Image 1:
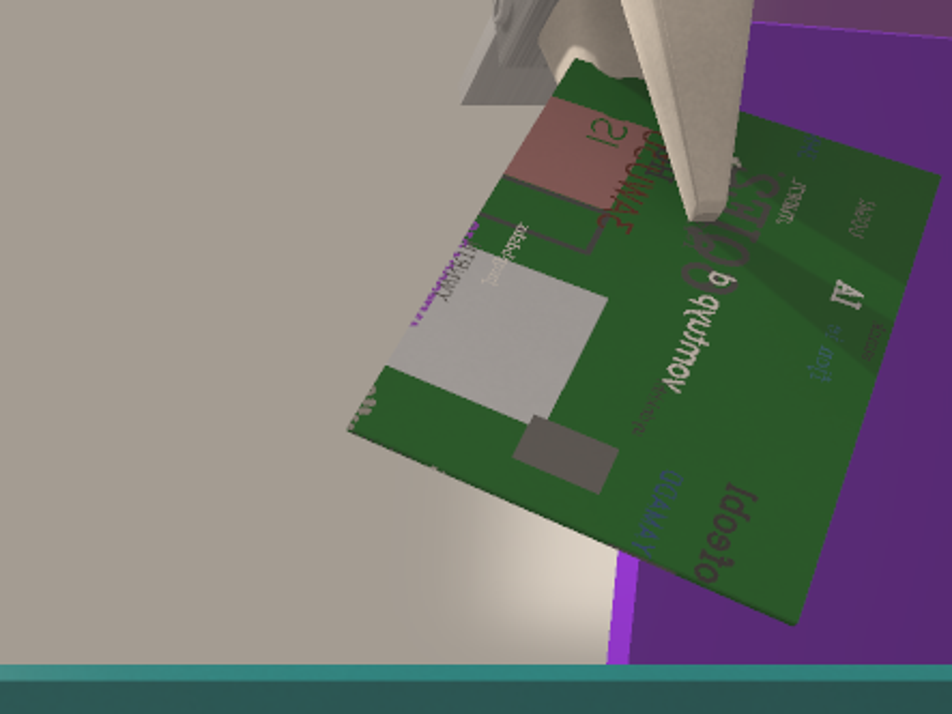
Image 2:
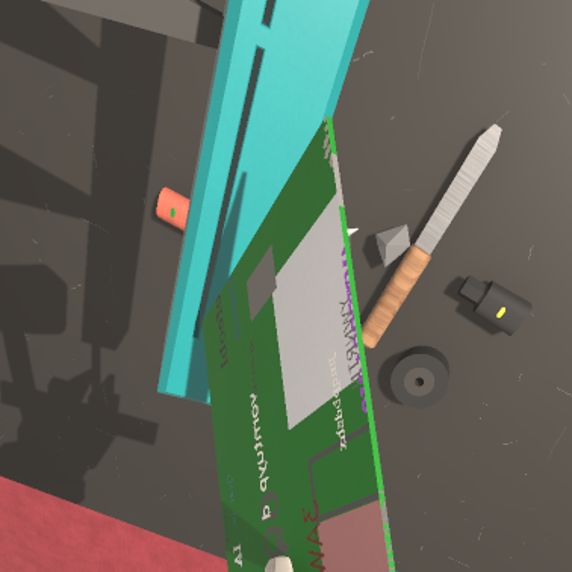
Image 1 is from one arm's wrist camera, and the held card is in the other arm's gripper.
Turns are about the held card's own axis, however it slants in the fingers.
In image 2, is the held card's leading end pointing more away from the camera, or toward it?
away
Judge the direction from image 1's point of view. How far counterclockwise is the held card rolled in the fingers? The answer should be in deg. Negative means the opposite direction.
9
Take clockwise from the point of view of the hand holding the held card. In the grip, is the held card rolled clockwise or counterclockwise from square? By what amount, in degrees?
clockwise, 9°
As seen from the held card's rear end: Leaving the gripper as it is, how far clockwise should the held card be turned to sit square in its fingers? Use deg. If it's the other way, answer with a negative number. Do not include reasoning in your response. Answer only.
-9
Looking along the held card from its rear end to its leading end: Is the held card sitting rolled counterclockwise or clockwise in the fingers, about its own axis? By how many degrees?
clockwise, 9°
